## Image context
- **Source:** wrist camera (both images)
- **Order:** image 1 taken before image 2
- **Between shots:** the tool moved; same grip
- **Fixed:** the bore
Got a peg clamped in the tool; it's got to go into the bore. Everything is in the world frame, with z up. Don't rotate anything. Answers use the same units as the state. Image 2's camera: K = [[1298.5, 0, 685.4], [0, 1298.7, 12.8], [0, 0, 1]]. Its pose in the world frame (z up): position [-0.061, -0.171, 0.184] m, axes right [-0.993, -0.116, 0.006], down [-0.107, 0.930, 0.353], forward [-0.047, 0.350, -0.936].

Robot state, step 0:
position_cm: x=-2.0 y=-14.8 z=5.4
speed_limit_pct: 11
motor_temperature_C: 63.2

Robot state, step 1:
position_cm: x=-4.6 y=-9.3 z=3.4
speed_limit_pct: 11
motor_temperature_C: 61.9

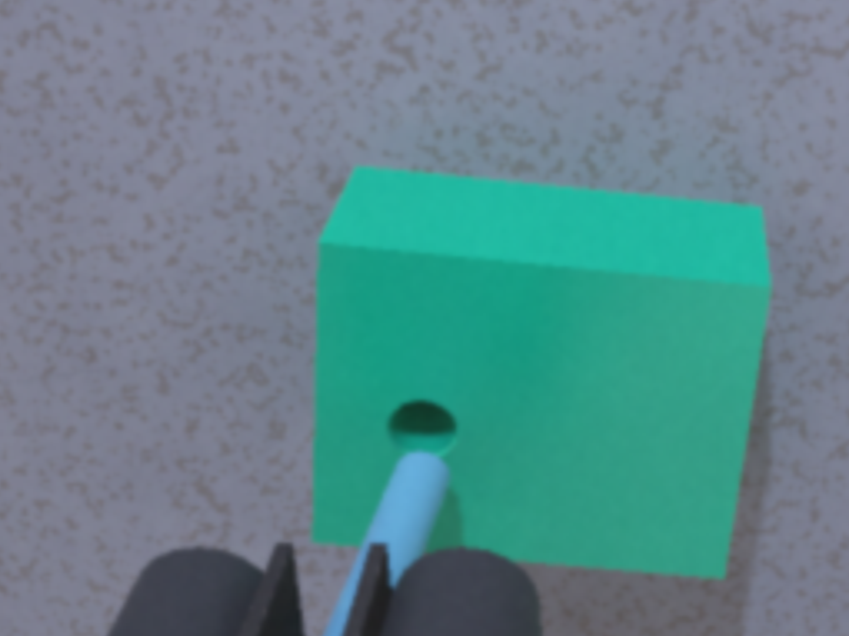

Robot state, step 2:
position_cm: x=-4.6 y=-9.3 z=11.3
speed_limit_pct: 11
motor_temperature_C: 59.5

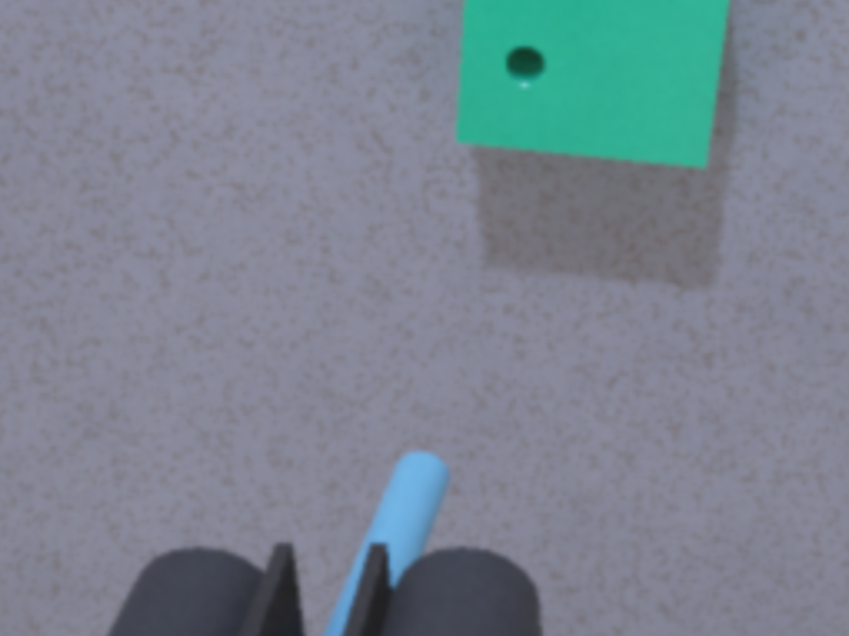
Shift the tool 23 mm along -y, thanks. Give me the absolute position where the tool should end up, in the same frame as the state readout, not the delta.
x=-4.6 y=-11.6 z=11.3

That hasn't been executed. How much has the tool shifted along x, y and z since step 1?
x=0.0 y=0.0 z=7.9
